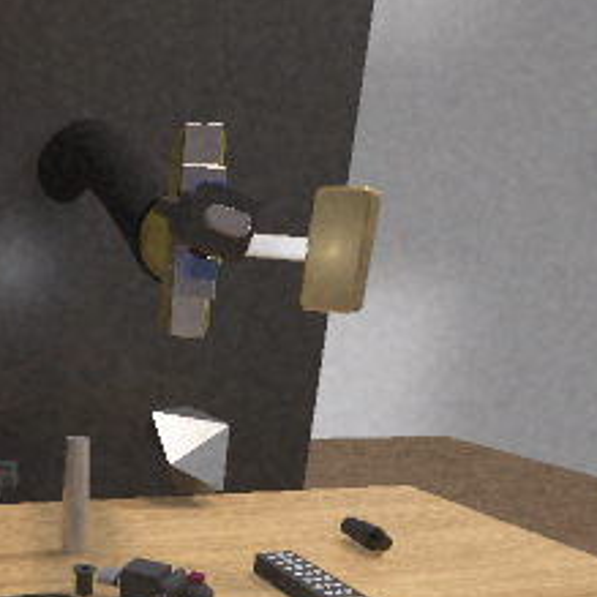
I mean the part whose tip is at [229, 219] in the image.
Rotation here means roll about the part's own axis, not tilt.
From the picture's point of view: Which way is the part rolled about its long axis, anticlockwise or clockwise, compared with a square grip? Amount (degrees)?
16.1° clockwise
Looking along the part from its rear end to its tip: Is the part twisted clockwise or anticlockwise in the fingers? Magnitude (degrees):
16.1° anticlockwise
